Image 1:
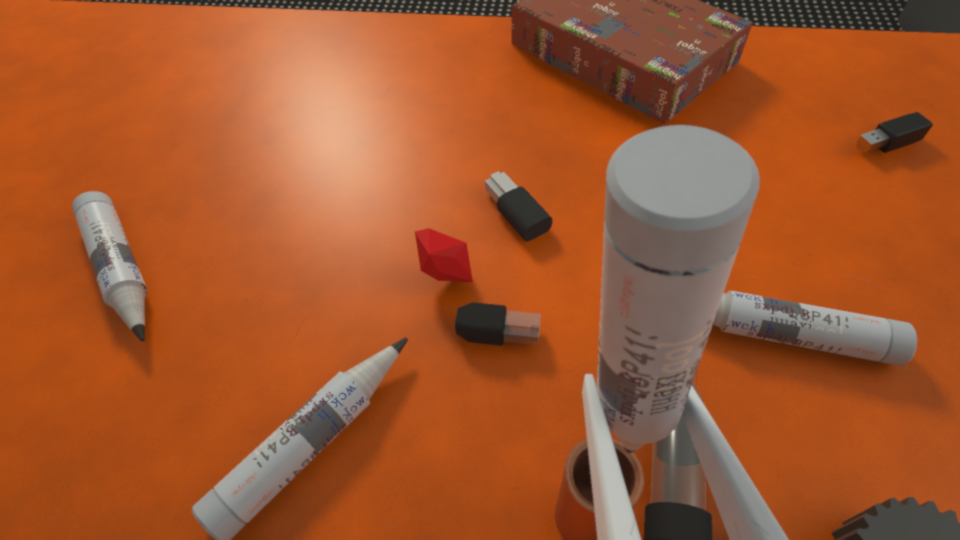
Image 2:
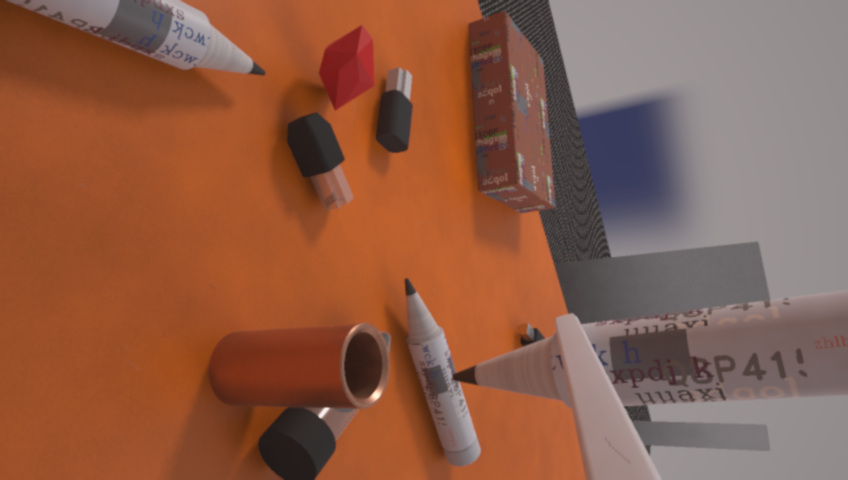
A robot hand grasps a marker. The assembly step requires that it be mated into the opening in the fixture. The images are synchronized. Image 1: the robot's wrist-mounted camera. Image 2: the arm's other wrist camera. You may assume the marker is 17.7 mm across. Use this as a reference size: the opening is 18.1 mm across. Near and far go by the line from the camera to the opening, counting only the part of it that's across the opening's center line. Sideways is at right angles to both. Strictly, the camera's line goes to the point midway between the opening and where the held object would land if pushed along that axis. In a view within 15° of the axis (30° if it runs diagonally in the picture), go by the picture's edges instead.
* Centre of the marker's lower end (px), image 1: [629, 449]
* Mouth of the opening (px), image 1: [604, 473]
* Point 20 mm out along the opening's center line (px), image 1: [614, 450]
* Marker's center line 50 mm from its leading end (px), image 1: [646, 358]
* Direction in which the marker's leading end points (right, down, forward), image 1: [0.14, 0.59, 0.79]
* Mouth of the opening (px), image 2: [367, 365]
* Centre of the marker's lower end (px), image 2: [454, 377]
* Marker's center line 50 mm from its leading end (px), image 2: [664, 358]
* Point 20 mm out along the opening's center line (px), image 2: [431, 363]
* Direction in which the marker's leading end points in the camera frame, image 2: [-0.83, 0.20, 0.53]
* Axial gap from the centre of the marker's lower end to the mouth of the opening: 26 mm
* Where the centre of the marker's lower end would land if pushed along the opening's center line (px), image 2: [368, 377]
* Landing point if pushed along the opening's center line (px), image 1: [614, 480]

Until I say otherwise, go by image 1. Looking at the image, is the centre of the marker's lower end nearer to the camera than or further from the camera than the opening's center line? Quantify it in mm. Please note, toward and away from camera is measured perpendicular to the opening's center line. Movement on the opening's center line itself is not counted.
0 mm

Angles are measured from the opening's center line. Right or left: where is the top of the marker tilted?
left

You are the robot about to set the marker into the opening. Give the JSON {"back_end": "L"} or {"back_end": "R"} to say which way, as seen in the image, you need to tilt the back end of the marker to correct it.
{"back_end": "R"}

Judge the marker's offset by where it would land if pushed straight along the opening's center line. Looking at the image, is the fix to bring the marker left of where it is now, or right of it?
The fix is to bring it left.

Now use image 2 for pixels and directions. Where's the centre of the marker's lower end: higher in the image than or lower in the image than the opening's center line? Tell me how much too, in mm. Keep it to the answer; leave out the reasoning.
Lower, 3 mm

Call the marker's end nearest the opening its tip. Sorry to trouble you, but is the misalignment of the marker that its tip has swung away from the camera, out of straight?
Yes
